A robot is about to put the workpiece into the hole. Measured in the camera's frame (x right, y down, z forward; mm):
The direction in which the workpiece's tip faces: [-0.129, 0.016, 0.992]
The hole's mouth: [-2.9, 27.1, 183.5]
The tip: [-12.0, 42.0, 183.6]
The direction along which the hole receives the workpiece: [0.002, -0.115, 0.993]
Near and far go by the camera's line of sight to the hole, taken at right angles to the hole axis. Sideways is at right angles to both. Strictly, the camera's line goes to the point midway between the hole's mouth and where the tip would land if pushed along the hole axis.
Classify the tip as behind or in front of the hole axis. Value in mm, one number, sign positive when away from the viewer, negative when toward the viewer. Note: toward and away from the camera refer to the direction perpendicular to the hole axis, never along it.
15.9

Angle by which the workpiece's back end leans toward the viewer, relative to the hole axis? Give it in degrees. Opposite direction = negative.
8

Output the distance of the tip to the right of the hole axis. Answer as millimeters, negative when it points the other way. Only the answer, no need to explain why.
-6.9

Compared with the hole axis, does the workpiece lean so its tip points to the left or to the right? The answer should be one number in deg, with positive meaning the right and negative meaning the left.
-6
